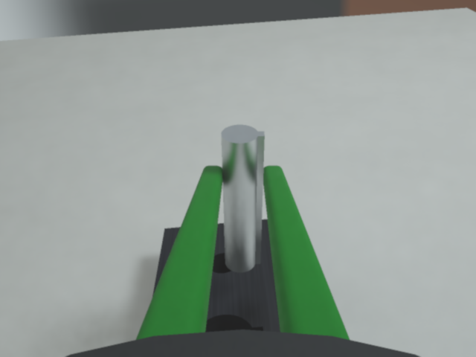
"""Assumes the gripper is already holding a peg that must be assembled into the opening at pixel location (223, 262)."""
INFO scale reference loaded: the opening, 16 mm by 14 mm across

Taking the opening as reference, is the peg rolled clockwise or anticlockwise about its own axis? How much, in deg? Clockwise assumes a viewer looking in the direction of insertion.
3° clockwise
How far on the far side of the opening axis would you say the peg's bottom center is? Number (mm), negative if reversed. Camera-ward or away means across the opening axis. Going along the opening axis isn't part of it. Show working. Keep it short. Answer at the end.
Bottom at (240, 261), opening at (223, 262)
Gap along the axis ≈ 14.9 mm
Pushed straight in, it lands at (243, 287)
Its miss has a component of 27.3 px nearer to the camera
Scale that way ≈ 1.54 px/mm
Offset = 27.3 / 1.54 = 17.7 mm
Answer: -17.7
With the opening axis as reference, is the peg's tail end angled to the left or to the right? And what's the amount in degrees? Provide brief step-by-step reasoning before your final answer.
Bottom at (240, 261)
50 mm back along its center line: (239, 159)
If it were straight, that would be at (228, 153)
The difference has a component of 10.2 px to the right
At about 2.84 px/mm, that's 10.2 / 2.84 = 3.6 mm
Its tail end leans asin(3.6 / 50) = 4° that way, so its bottom points to the left
Answer: 4° right
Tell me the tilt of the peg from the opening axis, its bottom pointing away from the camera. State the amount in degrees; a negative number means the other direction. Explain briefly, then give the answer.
Bottom at (240, 261)
50 mm back along its center line: (239, 159)
If it were straight, that would be at (228, 153)
The difference has a component of 6.3 px nearer to the camera
At about 1.32 px/mm, that's 6.3 / 1.32 = 4.8 mm
Its tail end leans asin(4.8 / 50) = 6° that way, so its bottom points further from the camera
Answer: 6
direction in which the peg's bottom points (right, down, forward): [0.00, 0.81, 0.59]
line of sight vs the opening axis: 49°
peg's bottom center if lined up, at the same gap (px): (219, 237)
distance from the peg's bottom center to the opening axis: 19.2 mm
